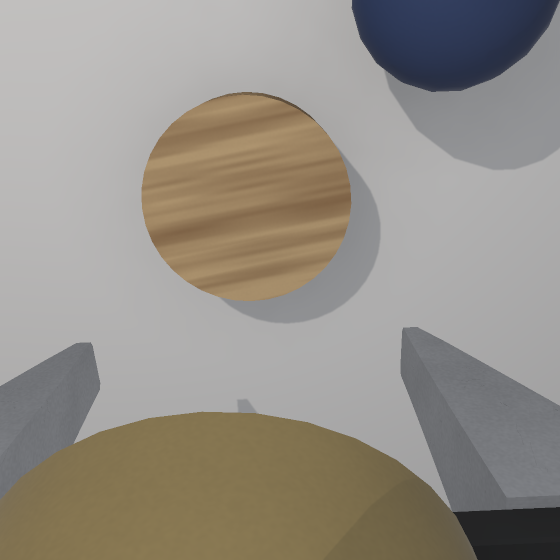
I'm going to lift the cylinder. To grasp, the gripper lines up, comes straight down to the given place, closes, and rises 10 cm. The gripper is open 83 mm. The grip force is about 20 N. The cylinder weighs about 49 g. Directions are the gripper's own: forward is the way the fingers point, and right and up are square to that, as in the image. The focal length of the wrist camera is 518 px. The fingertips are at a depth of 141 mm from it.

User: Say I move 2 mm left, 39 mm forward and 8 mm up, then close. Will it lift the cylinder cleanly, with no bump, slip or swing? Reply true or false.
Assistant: false

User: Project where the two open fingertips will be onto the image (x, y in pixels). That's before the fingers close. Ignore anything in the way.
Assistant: [122, 282] and [369, 271]

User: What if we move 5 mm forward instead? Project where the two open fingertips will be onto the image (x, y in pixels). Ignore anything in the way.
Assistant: [102, 354] and [397, 341]

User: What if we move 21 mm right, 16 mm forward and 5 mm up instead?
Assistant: [180, 317] and [459, 304]

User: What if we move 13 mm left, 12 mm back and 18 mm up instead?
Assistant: [14, 327] and [363, 311]
